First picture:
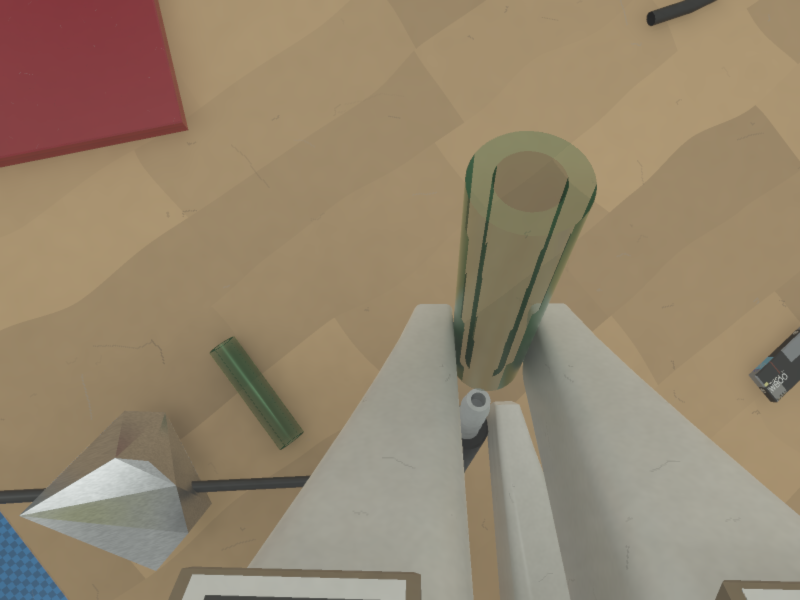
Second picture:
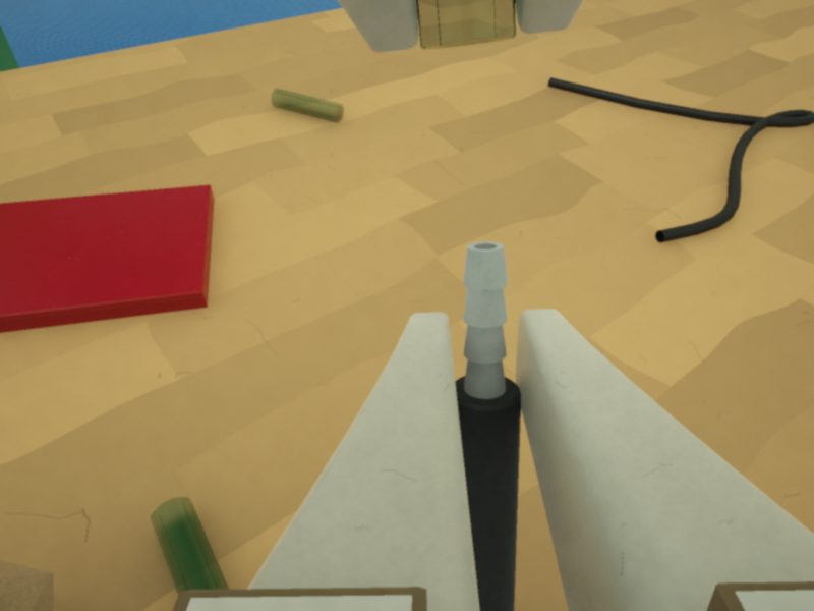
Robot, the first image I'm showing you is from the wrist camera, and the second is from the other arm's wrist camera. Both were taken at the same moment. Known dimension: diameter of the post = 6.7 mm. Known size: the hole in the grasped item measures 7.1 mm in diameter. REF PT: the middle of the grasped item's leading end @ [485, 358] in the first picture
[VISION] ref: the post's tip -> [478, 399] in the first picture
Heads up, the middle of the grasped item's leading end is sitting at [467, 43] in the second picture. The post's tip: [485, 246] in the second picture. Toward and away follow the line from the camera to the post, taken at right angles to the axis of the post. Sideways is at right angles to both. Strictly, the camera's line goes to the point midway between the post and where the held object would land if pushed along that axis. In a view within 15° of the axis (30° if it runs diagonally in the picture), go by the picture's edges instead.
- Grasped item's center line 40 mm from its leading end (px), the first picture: [516, 236]
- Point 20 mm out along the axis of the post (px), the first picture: [492, 368]
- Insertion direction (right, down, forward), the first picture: [0.00, 0.45, 0.89]
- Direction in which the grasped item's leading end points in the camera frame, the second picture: [0.11, 0.92, 0.38]
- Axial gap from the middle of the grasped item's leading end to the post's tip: 26.9 mm
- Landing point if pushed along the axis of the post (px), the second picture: [469, 247]
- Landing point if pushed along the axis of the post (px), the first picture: [467, 401]
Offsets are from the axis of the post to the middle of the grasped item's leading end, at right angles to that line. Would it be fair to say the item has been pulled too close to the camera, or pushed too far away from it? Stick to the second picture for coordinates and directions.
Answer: pulled
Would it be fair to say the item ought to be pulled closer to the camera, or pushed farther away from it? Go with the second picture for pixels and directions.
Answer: pushed
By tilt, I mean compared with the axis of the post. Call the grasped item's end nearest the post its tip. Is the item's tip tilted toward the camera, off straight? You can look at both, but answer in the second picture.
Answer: No.
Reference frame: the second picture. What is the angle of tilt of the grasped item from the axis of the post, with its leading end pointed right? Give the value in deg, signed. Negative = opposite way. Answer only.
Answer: 3
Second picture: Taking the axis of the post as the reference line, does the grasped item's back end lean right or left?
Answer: Left
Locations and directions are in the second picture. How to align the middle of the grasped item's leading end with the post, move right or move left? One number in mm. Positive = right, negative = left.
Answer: 2.4
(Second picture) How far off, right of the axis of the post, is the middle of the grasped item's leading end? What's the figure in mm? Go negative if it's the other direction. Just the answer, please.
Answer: -2.4
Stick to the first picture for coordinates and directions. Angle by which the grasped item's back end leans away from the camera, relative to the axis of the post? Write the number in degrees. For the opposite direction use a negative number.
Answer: -3
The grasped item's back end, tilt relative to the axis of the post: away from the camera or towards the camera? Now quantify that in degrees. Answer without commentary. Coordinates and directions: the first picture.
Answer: Towards, 3 degrees
